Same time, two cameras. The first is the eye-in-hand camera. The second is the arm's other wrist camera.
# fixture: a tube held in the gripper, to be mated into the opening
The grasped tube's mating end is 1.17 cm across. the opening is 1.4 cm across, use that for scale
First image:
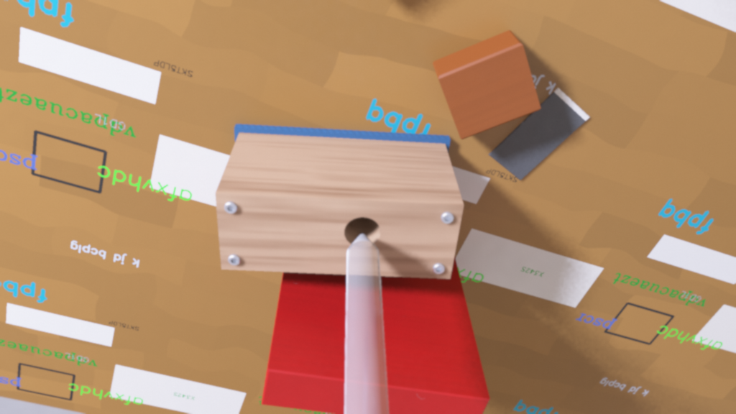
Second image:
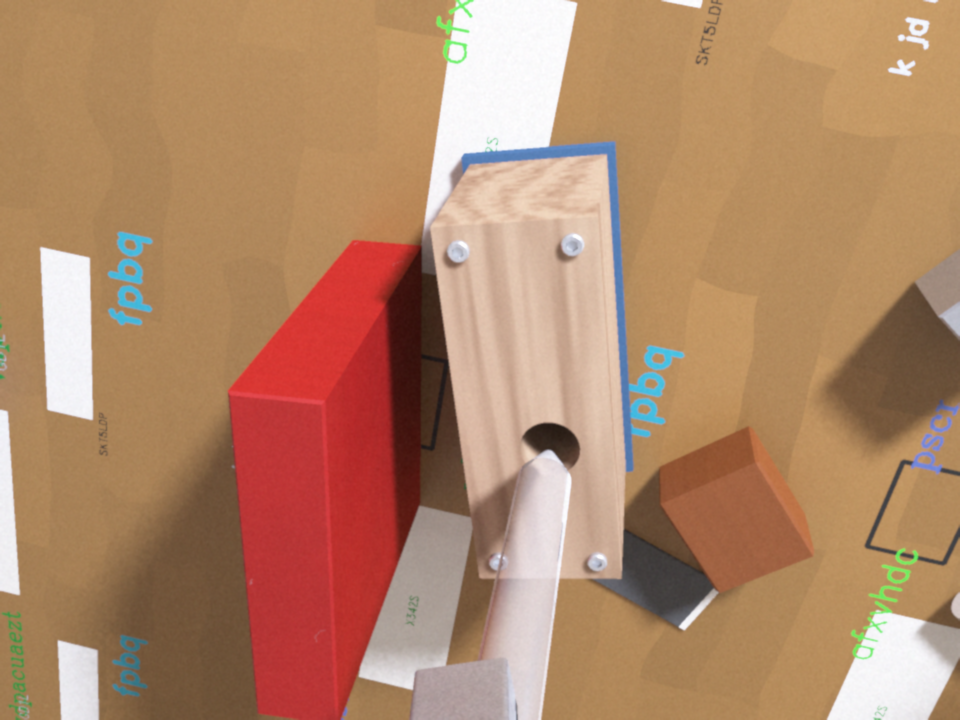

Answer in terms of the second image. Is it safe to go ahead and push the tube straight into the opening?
Yes. It's lined up and straight, so slide it straight in.
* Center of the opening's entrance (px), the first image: x=362, y=232
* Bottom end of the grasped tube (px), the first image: x=362, y=237
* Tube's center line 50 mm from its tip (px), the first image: x=364, y=331
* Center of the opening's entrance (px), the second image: x=549, y=448
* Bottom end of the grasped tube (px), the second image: x=548, y=455
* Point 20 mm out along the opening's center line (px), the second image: x=541, y=497
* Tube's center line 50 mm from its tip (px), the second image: x=523, y=597
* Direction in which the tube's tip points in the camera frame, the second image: [0.15, -0.43, 0.89]
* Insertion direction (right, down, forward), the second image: [0.15, -0.43, 0.89]
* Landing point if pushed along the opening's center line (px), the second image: x=549, y=448
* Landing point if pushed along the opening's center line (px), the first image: x=362, y=232
